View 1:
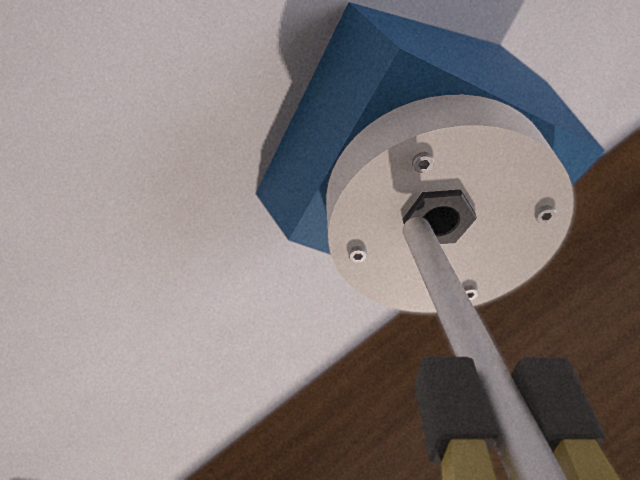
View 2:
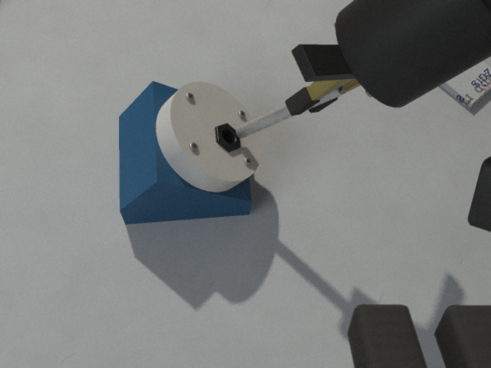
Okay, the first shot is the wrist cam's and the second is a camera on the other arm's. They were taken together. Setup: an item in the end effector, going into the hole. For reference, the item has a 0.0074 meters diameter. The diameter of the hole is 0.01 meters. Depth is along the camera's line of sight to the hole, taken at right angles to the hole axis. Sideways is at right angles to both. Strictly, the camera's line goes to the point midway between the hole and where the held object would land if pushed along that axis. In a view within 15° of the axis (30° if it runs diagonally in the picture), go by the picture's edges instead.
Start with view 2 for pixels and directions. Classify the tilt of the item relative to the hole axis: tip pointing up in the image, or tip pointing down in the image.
Up
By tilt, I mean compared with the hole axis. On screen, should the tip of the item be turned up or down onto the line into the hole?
down
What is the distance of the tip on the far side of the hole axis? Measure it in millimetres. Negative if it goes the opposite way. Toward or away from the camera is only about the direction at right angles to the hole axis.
7
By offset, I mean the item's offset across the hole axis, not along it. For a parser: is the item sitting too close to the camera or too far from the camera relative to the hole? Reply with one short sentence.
It is too far from the camera.
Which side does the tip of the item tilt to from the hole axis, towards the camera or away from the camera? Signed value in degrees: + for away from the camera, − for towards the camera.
6
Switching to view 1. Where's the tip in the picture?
(416, 229)
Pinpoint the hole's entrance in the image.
(440, 221)
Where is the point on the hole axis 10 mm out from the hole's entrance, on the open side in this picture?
(448, 246)
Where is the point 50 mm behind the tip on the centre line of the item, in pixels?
(481, 363)
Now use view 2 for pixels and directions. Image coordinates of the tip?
(240, 132)
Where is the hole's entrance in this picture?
(229, 136)
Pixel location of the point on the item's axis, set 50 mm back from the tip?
(298, 106)
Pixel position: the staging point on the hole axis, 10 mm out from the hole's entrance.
(239, 129)
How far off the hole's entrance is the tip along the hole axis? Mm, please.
3 mm
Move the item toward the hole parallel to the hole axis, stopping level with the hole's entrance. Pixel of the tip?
(237, 135)
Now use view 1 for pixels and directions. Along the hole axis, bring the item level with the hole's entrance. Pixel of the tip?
(414, 221)
